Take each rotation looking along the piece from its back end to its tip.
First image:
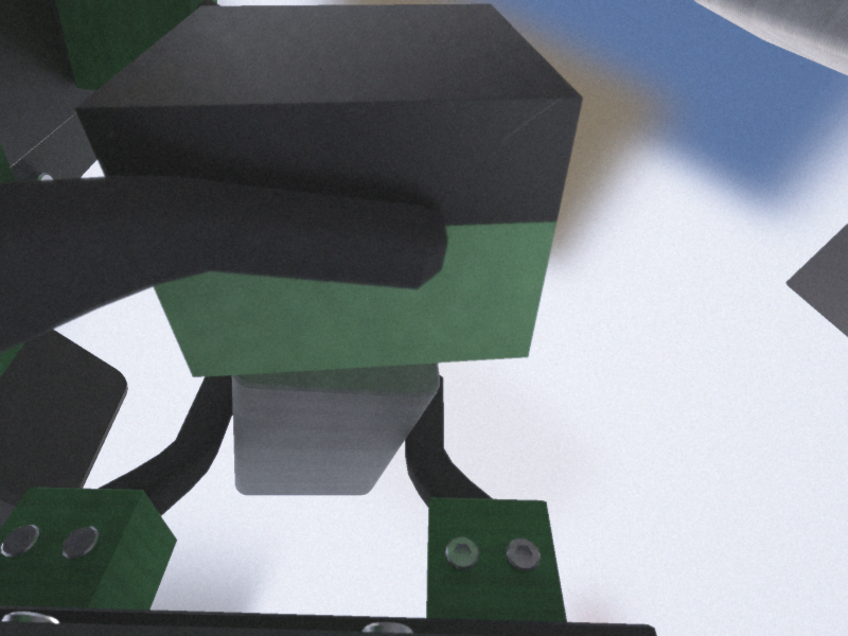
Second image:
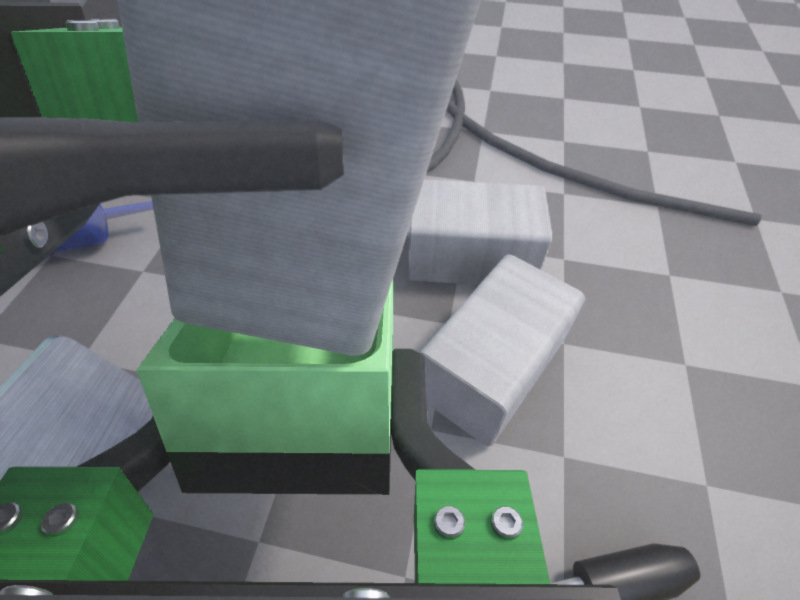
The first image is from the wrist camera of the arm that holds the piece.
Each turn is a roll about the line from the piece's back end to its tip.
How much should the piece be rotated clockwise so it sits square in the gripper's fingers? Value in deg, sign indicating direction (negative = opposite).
-6

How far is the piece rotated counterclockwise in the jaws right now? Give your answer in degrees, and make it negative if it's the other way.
-6
